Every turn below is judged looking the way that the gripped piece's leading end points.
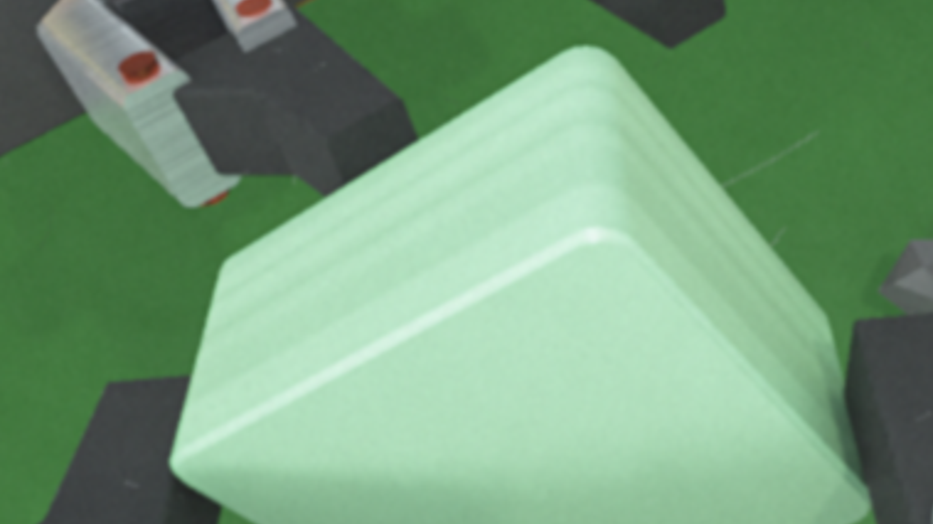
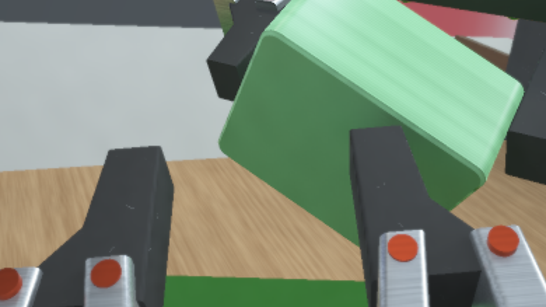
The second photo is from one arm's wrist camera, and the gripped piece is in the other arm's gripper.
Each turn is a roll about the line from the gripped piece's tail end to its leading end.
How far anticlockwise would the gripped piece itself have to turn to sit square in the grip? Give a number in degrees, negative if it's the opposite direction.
-31
